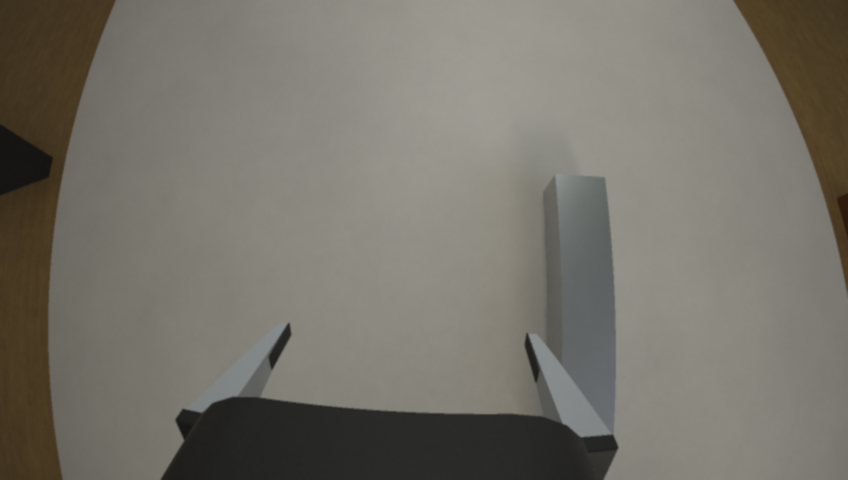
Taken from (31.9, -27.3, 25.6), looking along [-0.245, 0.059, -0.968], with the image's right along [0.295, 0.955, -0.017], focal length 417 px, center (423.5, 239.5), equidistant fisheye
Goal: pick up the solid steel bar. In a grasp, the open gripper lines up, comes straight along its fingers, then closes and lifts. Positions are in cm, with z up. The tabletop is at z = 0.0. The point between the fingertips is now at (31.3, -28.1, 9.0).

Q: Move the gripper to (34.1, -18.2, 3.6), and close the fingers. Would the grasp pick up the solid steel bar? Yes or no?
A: No
